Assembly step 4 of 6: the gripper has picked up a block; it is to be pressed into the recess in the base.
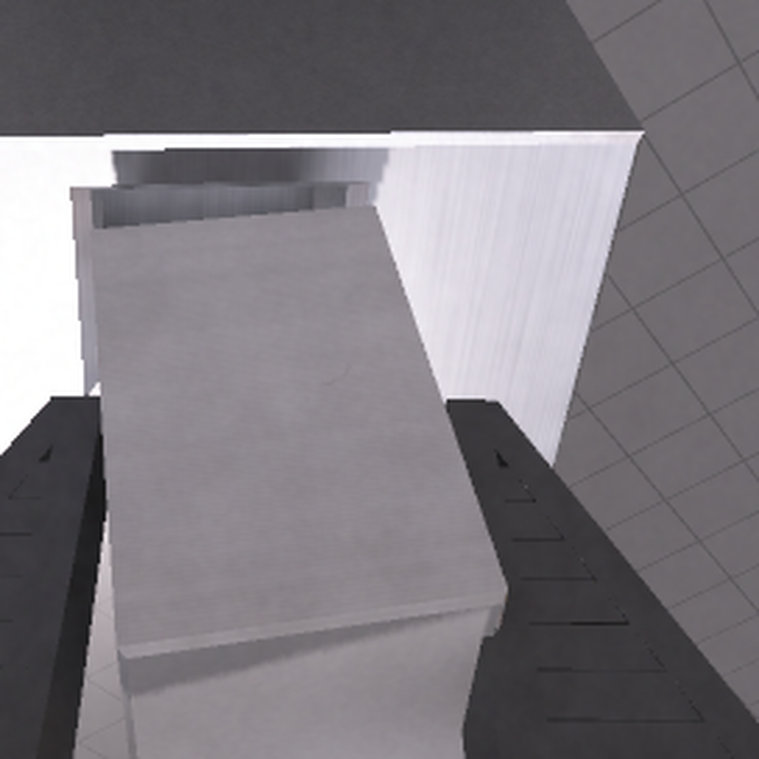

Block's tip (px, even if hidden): (235, 315)
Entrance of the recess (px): (219, 297)
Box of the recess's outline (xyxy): [90, 196, 349, 389]
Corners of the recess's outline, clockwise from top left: (90, 200), (349, 196), (331, 380), (101, 389)
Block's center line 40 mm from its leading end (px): (304, 686)
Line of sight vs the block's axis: 45.1°
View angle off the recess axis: 40.7°
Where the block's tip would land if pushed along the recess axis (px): (227, 239)

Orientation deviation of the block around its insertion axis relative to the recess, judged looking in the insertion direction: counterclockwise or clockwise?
counterclockwise

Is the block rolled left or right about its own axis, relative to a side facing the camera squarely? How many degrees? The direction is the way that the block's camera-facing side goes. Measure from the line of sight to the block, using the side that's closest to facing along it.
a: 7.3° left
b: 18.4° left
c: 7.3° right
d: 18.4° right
c

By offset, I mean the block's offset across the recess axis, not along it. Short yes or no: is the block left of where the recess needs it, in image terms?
No

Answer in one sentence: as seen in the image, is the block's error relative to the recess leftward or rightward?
Its error is rightward.

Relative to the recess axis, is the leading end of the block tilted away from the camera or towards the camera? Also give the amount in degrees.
Towards, 3.3°

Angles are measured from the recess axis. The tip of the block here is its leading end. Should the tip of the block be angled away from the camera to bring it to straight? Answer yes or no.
yes

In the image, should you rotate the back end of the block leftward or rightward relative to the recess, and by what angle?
Leftward, 3.7°

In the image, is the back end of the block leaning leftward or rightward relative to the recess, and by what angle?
Rightward, 3.7°

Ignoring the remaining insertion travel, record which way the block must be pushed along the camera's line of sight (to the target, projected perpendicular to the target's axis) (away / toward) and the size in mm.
Away, 8.1 mm

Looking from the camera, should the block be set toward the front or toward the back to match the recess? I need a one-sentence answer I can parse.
It should be set toward the back.
